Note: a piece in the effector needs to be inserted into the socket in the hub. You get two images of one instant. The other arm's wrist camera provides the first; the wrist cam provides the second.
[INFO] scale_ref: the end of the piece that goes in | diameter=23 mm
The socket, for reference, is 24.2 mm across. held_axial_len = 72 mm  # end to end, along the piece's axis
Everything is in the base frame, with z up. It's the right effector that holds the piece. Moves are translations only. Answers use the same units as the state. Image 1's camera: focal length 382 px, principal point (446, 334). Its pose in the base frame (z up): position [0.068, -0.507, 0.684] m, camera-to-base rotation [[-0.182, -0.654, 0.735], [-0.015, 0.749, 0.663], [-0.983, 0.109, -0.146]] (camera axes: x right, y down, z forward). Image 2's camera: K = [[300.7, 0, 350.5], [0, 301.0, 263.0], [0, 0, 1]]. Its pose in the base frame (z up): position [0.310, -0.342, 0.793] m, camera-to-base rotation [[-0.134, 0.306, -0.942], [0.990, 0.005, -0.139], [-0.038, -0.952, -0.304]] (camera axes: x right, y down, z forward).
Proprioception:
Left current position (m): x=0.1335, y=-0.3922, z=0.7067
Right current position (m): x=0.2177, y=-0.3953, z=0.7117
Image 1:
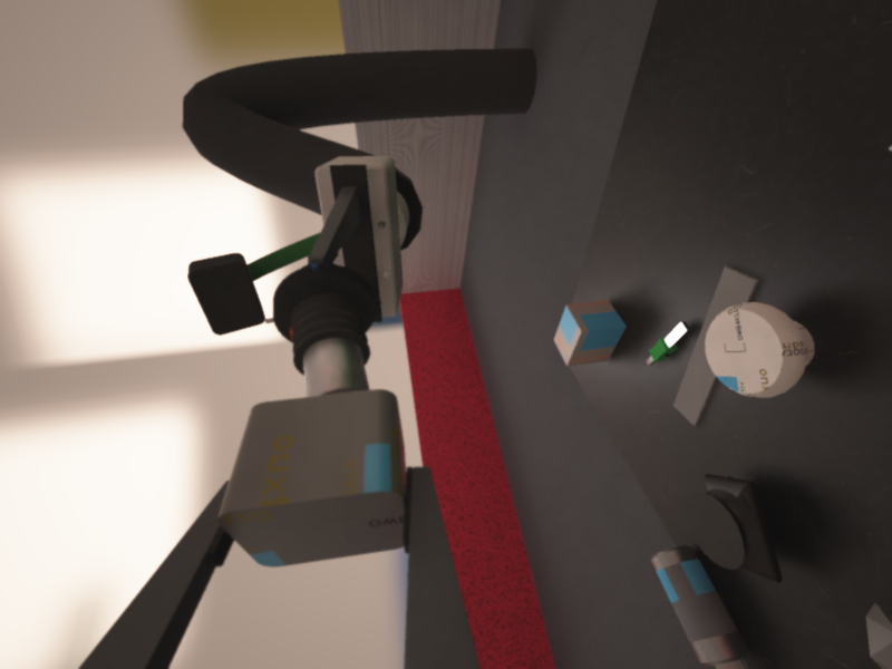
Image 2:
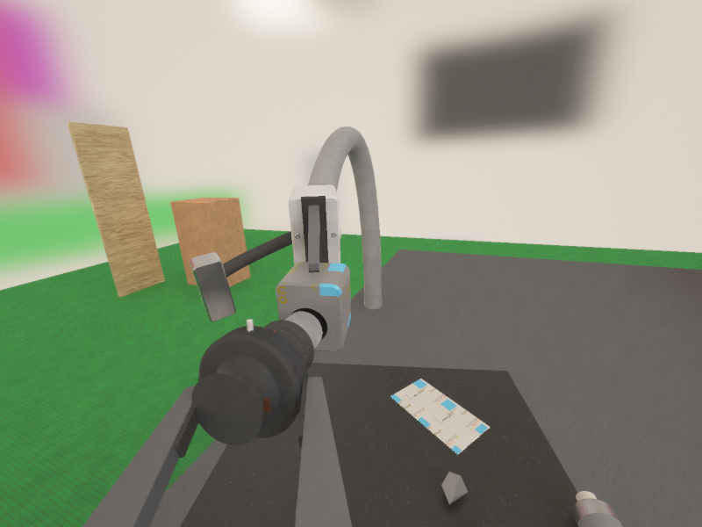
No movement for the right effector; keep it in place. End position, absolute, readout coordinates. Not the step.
x=0.2177, y=-0.3953, z=0.7117
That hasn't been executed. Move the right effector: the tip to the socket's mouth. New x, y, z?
x=0.2089, y=-0.3960, z=0.7089
